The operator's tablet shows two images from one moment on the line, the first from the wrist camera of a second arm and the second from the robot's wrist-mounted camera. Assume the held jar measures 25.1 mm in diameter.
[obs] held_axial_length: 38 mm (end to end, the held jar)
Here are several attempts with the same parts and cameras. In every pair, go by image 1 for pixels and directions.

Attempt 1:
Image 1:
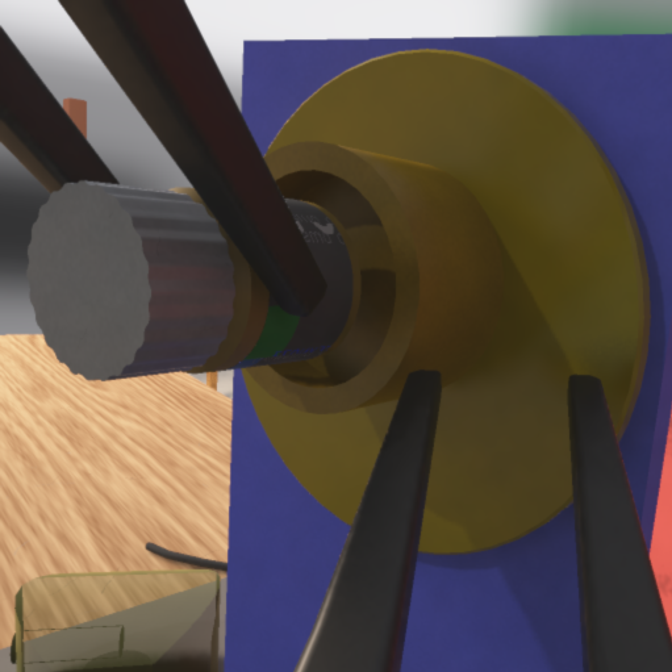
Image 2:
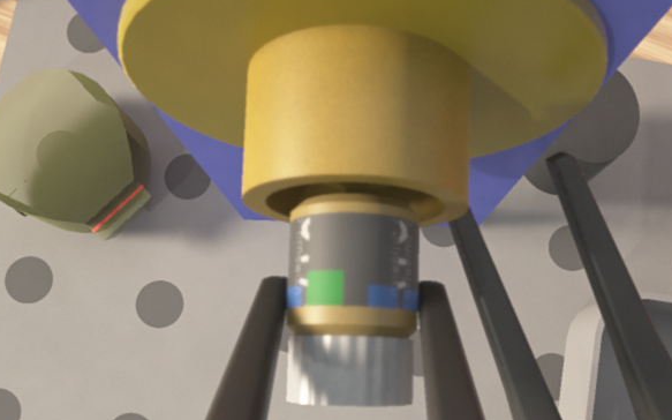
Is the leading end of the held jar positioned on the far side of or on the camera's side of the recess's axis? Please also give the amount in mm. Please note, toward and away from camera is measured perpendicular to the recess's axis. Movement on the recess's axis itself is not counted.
0.0 mm

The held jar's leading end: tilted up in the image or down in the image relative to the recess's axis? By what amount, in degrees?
0°

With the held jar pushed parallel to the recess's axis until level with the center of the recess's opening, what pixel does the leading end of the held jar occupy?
[309, 281]

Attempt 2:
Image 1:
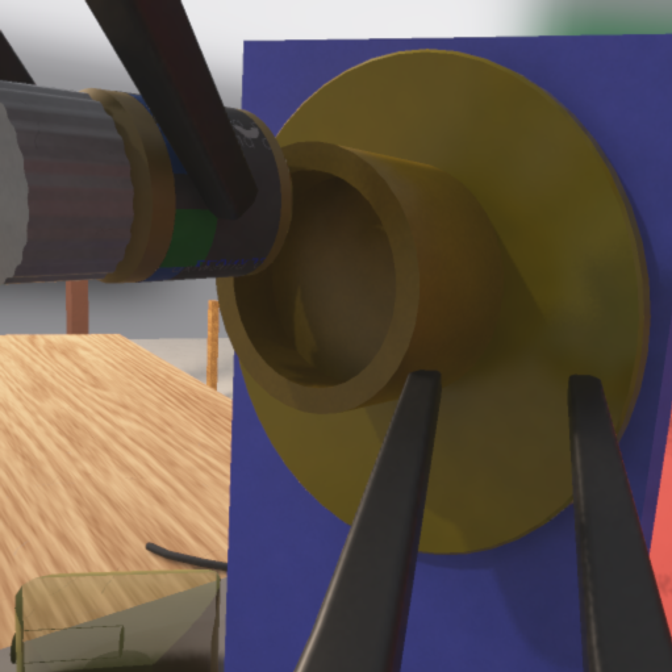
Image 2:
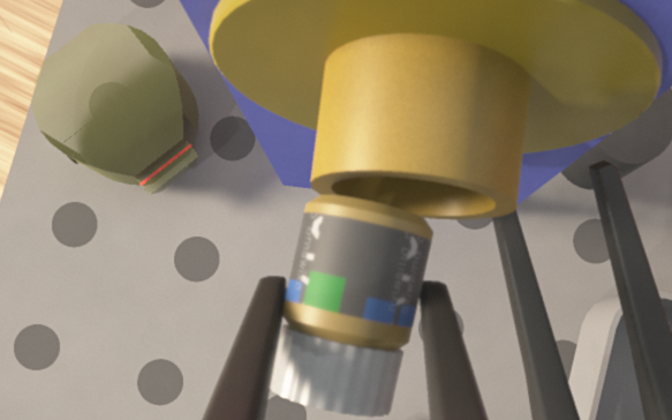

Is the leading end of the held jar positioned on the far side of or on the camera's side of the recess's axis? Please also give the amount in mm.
7.4 mm to the far side

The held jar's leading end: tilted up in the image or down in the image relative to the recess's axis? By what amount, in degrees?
3° up

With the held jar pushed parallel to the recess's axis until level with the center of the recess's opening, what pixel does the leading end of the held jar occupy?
[275, 197]

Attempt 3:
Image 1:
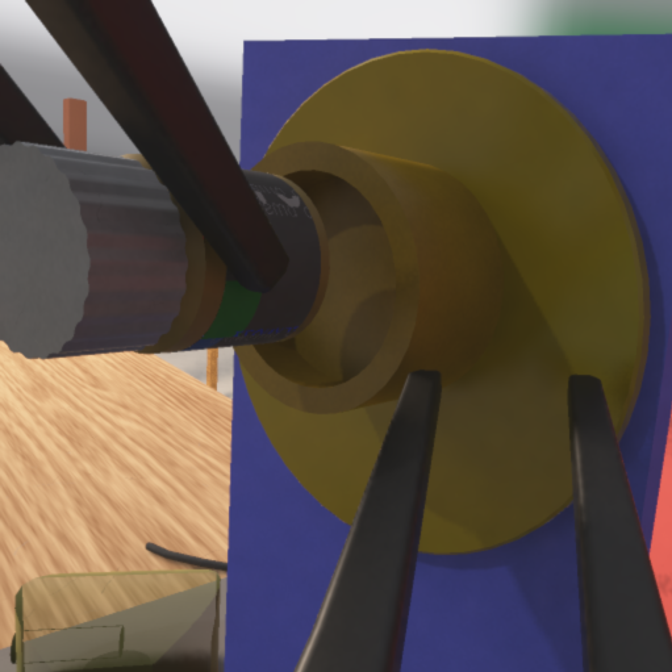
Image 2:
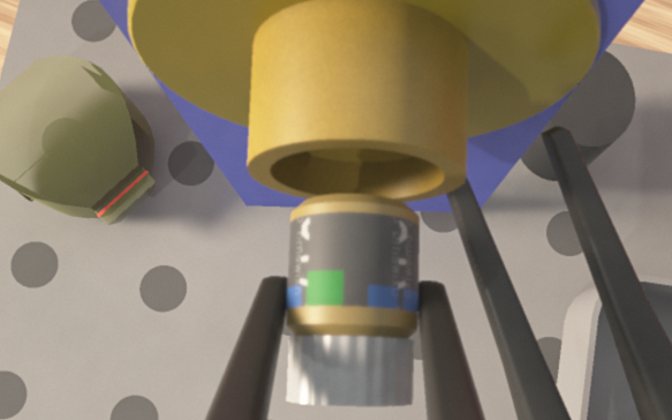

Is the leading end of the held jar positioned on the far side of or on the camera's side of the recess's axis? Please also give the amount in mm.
0.3 mm to the camera's side

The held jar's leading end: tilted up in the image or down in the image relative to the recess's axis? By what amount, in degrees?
0°

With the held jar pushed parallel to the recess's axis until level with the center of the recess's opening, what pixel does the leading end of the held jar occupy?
[310, 260]

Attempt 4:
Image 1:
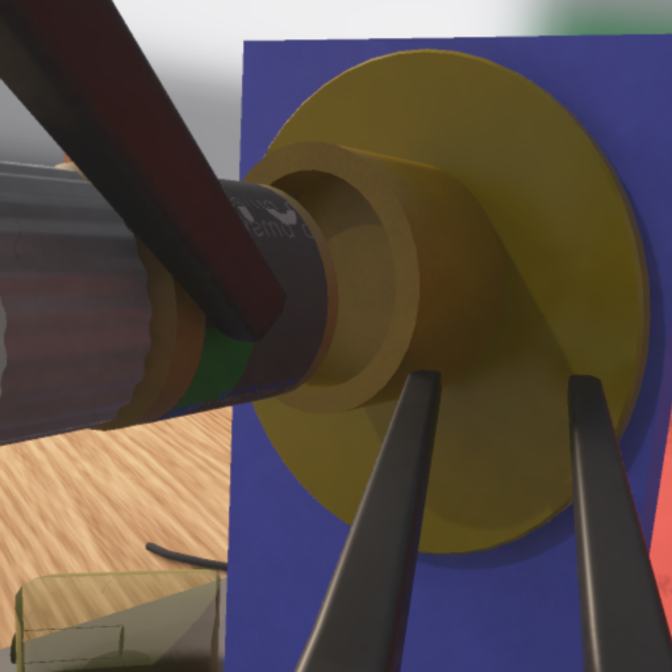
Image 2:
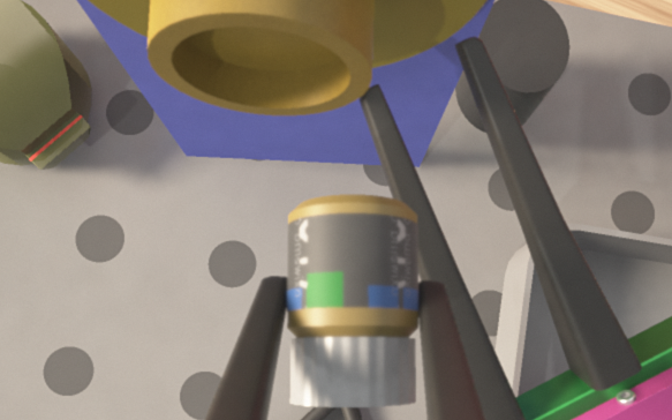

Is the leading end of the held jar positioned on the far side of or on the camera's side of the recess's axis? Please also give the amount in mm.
18.9 mm to the camera's side

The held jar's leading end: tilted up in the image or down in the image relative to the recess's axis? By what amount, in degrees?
1° up

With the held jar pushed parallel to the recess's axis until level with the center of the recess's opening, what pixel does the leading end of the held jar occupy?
[403, 288]

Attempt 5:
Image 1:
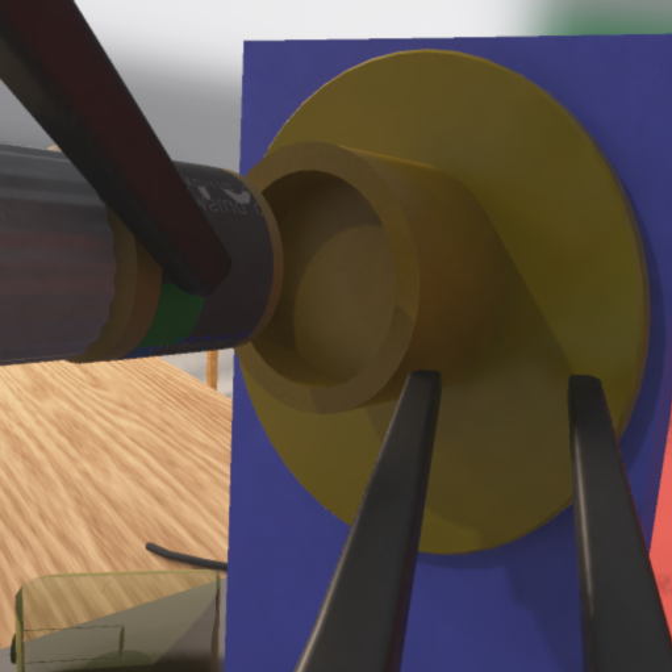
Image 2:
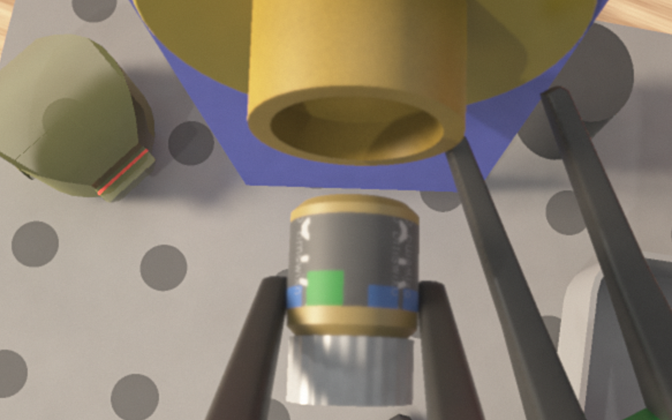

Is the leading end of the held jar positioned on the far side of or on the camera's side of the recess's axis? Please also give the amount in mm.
0.6 mm to the camera's side

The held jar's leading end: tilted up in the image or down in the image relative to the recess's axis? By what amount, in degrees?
0°

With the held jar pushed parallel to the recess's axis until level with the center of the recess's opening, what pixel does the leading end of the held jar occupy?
[311, 262]
